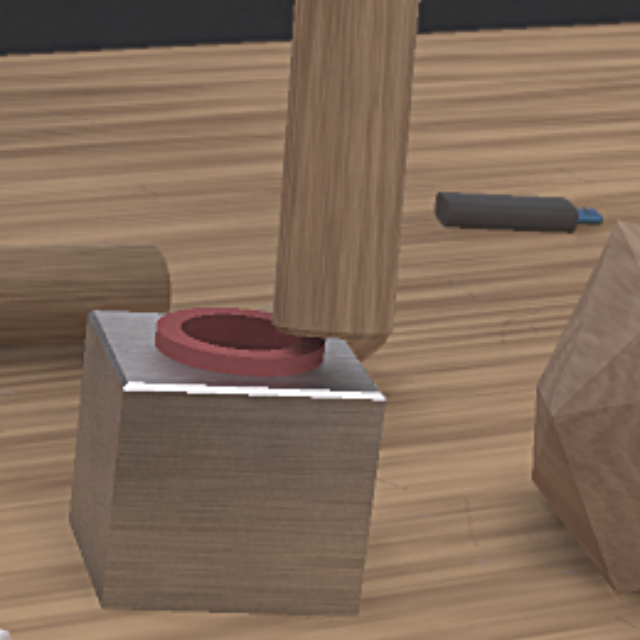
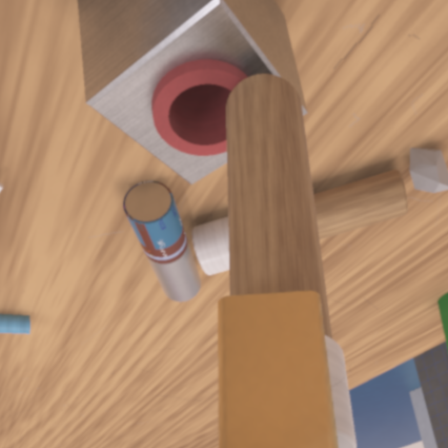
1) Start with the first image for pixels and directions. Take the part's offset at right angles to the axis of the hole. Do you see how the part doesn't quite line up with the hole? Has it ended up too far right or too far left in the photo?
It's ended up too far right.
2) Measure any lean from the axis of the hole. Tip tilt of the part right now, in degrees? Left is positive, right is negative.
-2°
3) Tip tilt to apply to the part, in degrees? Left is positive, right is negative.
+2°
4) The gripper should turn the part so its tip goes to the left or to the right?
So the tip goes to the left.
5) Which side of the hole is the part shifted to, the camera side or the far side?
The camera side, 3 mm.
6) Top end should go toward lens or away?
toward
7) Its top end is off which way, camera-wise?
Away from the camera.
